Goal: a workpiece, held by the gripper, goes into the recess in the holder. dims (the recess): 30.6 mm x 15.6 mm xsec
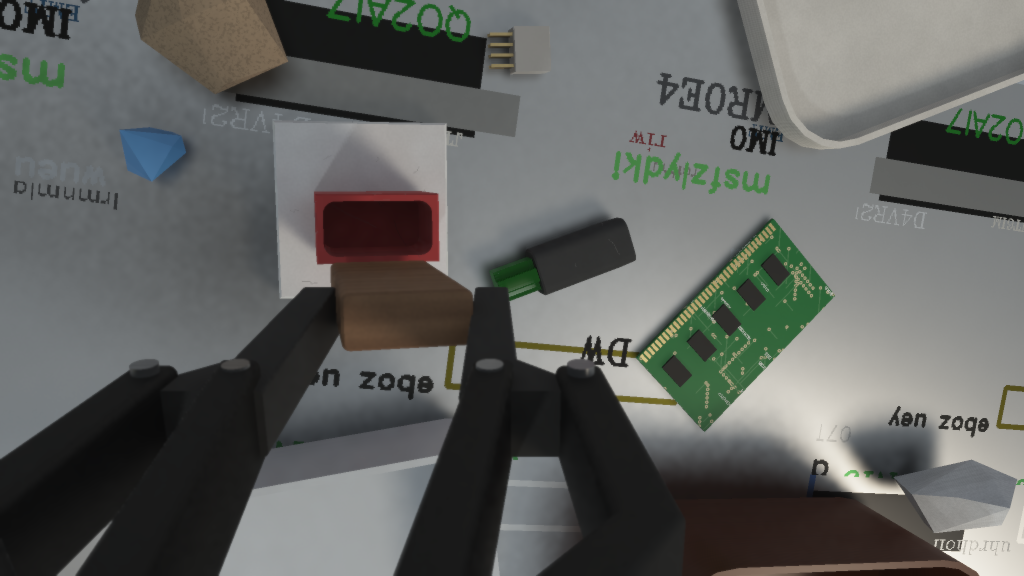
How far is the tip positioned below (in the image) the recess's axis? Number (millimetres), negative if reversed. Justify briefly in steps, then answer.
Tip at (380, 282), recess at (378, 228)
Gap along the axis ≈ 6.5 mm
Pushed straight in, it lands at (378, 279)
Its miss has a component of 51.0 px down in the image
Scale that way ≈ 3.5 px/mm
Offset = 51.0 / 3.5 = 14.6 mm
Answer: 14.6
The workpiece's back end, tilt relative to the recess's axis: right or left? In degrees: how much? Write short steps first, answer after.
Tip at (380, 282)
50 mm back along its center line: (400, 309)
If it were straight, that would be at (399, 311)
The difference has a component of 1.6 px right
At about 4.6 px/mm, that's 1.6 / 4.6 = 0.3 mm
Its back end leans asin(0.3 / 50) = 0° that way
Answer: 0°
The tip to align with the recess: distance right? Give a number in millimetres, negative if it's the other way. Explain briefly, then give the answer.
Tip at (380, 282), recess at (378, 228)
Gap along the axis ≈ 6.5 mm
Pushed straight in, it lands at (378, 279)
Its miss has a component of 1.6 px left
Scale that way ≈ 3.55 px/mm
Offset = 1.6 / 3.55 = 0.5 mm
Answer: 0.5
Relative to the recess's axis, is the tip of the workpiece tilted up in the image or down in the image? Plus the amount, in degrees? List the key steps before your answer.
Tip at (380, 282)
50 mm back along its center line: (400, 309)
If it were straight, that would be at (399, 311)
The difference has a component of 1.4 px up in the image
At about 4.52 px/mm, that's 1.4 / 4.52 = 0.3 mm
Its back end leans asin(0.3 / 50) = 0° that way
Answer: 0°
